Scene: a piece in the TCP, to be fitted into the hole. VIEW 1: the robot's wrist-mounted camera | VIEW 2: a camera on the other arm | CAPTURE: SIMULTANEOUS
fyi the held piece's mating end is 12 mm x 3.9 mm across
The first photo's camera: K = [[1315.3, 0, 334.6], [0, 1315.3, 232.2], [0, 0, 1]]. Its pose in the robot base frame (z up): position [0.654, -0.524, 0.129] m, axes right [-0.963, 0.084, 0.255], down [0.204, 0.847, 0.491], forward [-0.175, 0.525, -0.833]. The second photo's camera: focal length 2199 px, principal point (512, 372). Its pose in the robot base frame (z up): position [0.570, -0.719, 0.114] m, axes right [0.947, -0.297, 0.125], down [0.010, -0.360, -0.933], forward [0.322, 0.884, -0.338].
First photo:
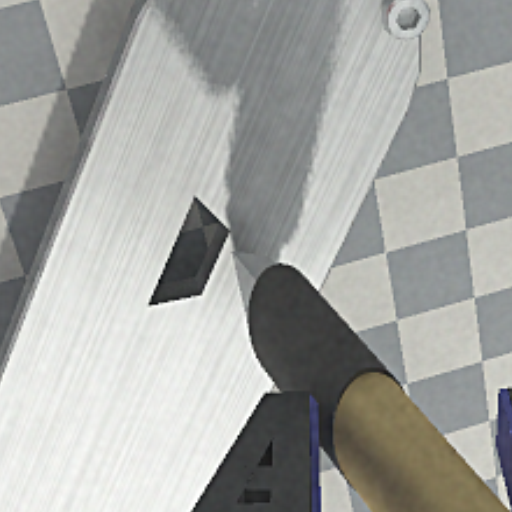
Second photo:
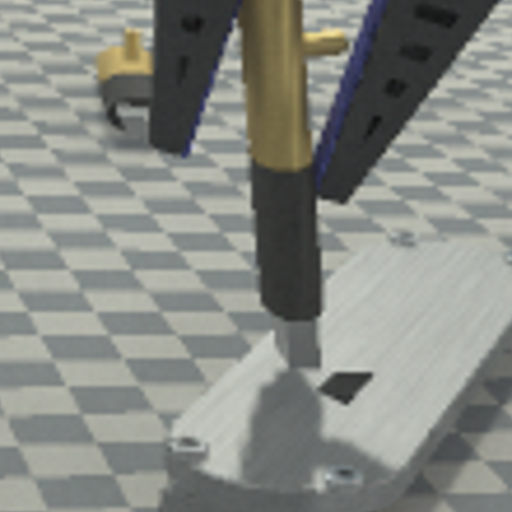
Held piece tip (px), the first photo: (256, 289)
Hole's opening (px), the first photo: (193, 257)
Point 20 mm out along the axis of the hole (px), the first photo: (228, 364)
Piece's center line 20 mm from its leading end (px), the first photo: (332, 383)
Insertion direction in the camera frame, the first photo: [-0.26, -0.49, 0.83]
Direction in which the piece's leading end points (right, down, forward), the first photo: [-0.41, -0.42, 0.81]
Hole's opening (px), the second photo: (343, 385)
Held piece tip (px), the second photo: (296, 355)
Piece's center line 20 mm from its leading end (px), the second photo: (285, 218)
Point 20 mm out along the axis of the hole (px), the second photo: (358, 244)
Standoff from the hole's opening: 2.7 mm
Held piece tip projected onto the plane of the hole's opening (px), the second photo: (294, 374)
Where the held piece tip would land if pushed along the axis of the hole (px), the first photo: (251, 276)
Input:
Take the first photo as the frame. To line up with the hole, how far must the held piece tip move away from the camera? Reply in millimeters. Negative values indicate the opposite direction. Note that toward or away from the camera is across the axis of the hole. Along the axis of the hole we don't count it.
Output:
-4.9
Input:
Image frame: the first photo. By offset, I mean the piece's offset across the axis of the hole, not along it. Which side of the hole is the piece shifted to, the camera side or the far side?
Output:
The far side, 4.9 mm.
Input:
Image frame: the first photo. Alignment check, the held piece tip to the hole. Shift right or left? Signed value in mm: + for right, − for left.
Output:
-5.3
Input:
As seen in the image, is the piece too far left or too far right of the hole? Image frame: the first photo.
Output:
Too far right
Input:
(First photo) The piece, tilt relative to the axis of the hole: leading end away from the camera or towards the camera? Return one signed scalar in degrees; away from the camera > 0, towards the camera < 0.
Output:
1
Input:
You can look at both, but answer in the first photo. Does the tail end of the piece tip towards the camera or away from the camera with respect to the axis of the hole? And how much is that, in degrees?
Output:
1° towards
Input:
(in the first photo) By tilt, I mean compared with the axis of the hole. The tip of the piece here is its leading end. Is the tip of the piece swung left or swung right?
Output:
It's swung left.
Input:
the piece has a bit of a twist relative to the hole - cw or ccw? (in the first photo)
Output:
ccw
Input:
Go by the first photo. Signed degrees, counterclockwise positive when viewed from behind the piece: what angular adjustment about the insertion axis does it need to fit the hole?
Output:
-33
